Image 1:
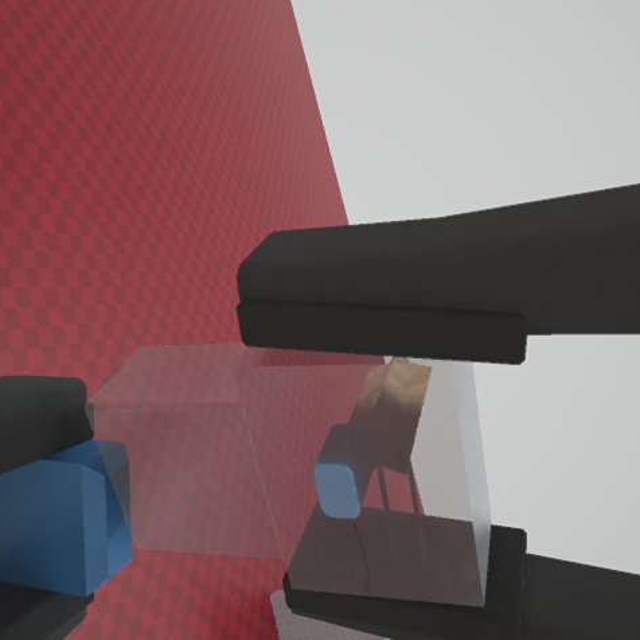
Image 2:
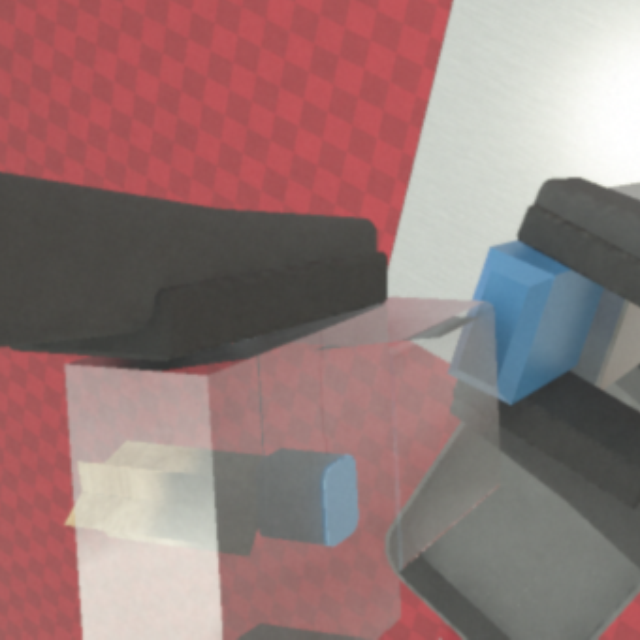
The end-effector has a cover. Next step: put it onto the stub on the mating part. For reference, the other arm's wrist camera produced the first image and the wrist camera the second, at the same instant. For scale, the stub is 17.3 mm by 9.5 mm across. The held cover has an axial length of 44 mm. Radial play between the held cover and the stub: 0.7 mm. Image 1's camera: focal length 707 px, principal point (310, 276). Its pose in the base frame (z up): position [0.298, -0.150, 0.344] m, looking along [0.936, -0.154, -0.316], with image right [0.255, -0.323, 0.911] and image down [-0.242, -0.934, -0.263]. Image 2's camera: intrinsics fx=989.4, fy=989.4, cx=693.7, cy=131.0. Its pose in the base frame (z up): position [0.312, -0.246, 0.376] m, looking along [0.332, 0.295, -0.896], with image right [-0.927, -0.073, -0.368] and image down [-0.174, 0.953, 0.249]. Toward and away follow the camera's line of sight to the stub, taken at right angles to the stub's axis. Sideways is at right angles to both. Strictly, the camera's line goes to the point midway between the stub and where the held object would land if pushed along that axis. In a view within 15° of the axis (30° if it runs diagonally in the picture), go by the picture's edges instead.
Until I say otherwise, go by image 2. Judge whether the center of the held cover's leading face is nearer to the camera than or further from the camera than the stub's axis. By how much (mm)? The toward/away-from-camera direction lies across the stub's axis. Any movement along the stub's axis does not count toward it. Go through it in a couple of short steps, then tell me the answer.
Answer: Image 2: leading end at (443, 390), stub at (492, 328)
Image 1: leading end at (138, 444), stub at (119, 518)
Let g be the gap along the axis, d the offset away from image 2's camera, and s the offset downward in image 2
s ≈ 4.3 mm
In image 2 it looks 8.1 mm out along the axis: 0.49 g + 0.87 d - 0.03 s = 8.1
In image 1 it looks 0.5 mm out along the axis: 0.85 g + 0.17 d - 0.51 s = 0.5
Solving: g = 1.4 mm, d = 8.6 mm
Answer: Further, 8.6 mm
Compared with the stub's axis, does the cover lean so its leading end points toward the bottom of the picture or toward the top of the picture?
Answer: Up
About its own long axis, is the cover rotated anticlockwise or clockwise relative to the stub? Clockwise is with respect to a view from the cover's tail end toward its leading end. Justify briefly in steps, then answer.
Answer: Across its leading end, its midline runs from (439, 298) to (447, 482)
Matched to the stub, that would run from (469, 305) to (418, 473)
So it's rolled about 21° anticlockwise
Answer: Anticlockwise
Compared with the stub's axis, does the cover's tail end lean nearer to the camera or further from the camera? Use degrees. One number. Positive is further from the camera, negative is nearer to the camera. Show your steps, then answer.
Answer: If it were straight, the cover would be seen about 33° from end-on
It's seen about 36° from end-on
Its tail end leans 36 - 33 = 3° further from the camera, so its leading end points nearer to the camera
Answer: 3
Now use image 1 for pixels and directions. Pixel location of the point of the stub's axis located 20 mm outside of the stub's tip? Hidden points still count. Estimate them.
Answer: (257, 537)
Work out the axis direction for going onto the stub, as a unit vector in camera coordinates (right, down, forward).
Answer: [-0.94, 0.00, 0.33]
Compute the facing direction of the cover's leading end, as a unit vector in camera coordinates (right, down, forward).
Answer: [-0.94, 0.06, 0.33]
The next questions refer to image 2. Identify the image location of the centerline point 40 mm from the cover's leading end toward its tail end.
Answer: (189, 541)
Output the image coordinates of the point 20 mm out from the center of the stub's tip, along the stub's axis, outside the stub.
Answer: (401, 367)
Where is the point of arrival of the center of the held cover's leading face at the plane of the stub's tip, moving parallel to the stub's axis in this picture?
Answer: (449, 387)
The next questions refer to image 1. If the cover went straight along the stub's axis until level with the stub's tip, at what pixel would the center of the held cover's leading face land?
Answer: (129, 443)
